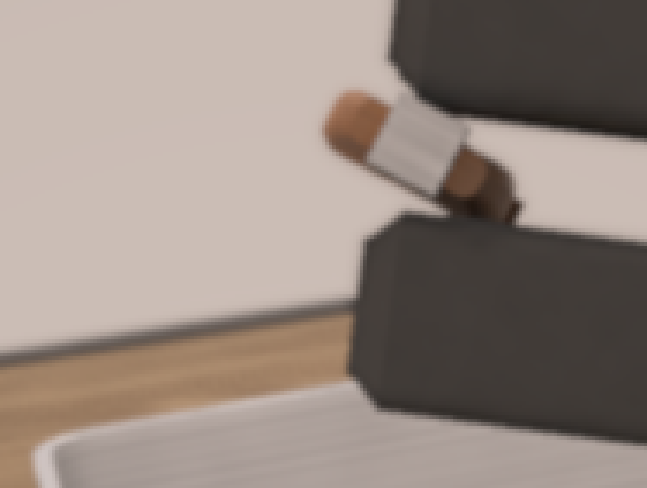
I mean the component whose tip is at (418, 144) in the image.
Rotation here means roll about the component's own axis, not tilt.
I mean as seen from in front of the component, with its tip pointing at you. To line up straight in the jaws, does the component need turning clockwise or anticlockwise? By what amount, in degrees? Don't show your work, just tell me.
Anticlockwise, 20 deg

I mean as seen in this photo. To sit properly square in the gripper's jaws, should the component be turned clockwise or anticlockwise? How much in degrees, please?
Anticlockwise, 20 deg

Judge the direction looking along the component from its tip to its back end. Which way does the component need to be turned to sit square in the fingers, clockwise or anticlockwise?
Anticlockwise
